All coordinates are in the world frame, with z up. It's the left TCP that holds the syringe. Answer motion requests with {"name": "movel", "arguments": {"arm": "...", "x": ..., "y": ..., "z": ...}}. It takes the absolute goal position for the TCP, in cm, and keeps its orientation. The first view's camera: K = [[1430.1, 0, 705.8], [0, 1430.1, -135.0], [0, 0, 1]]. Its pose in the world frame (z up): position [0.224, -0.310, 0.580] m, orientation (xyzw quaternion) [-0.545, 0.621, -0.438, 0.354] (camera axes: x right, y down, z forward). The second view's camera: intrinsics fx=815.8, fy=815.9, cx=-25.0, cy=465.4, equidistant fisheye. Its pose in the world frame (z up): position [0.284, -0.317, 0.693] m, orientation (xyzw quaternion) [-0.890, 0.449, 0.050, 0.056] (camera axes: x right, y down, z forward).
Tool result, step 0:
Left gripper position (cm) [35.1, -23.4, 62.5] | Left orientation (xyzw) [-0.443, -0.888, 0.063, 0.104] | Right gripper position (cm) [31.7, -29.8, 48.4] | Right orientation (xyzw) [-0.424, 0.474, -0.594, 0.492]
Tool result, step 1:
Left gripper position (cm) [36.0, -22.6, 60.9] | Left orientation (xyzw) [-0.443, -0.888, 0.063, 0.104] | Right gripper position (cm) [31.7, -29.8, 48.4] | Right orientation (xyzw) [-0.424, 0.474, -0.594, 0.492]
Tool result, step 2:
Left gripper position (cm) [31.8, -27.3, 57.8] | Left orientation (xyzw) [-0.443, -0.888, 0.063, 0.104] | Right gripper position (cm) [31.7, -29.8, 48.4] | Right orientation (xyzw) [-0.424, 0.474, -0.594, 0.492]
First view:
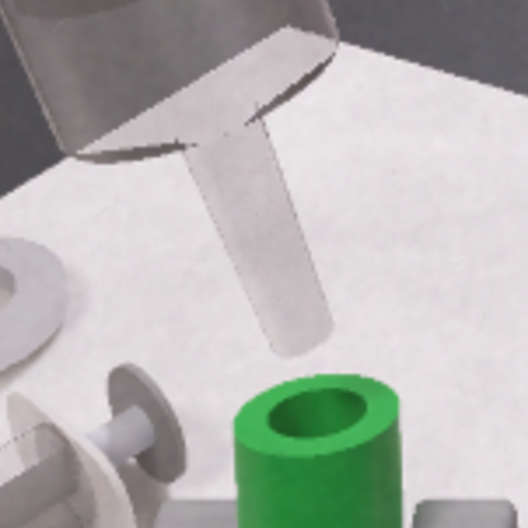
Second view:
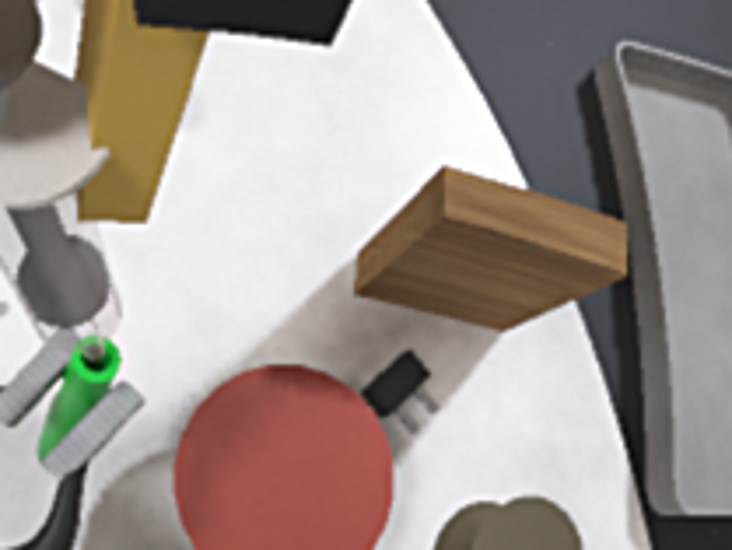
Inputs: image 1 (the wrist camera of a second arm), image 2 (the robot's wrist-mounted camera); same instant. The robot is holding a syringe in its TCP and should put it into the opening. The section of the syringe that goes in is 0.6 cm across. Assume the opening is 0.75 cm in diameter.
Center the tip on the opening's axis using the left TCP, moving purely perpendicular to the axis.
{"name": "movel", "arguments": {"arm": "left", "x": 32.0, "y": -27.4, "z": 57.8}}

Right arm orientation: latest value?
[-0.424, 0.474, -0.594, 0.492]
